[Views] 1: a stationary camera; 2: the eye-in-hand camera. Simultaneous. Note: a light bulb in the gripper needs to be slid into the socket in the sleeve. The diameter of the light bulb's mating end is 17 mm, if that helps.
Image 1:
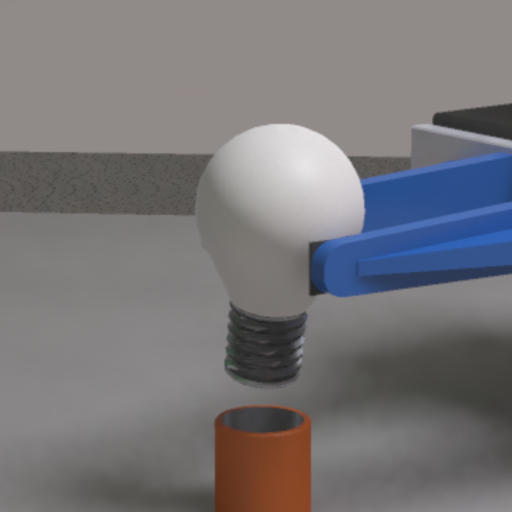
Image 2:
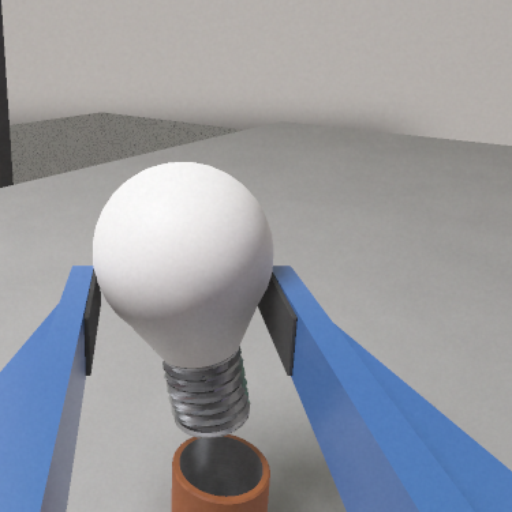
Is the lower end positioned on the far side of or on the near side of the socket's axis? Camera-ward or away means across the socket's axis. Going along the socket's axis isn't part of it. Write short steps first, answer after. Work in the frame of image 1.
Image 1: lower end at x=261, y=372, socket at x=262, y=419
Image 2: lower end at x=211, y=413, socket at x=220, y=464
Let g be the gap along the axis, d the offset away from image 1's camera, and s the offset to the right in image 1
s ≈ -0.2 mm
In image 1 it looks 10.1 mm out along the axis: 0.95 g + 0.32 d = 10.1
In image 2 it looks -2.4 mm across the axis (right is positive): 0.9 d - 0.44 s = -2.4
Solving: g = 11.6 mm, d = -2.8 mm
Final answer: near side
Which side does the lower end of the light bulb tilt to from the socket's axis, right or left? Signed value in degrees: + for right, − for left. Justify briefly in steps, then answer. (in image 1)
Lower end at x=261, y=372
50 mm back along its center line: x=285, y=154
If it were straight, that would be at x=261, y=143
The difference has a component of 23.8 px right
At about 4.81 px/mm, that's 23.8 / 4.81 = 4.9 mm
Its top leans asin(4.9 / 50) = 6° that way, so its lower end points left
Final answer: -6
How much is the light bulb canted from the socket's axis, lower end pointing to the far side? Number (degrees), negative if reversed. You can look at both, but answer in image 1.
+9
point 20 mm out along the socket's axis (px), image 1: x=262, y=330
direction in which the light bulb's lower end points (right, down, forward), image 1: [-0.09, 0.93, 0.35]
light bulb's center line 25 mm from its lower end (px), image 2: x=192, y=309
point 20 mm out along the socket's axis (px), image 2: x=224, y=384
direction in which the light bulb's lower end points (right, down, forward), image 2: [0.19, 0.95, 0.26]
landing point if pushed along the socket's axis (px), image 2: x=210, y=458
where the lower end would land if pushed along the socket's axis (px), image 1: x=261, y=423
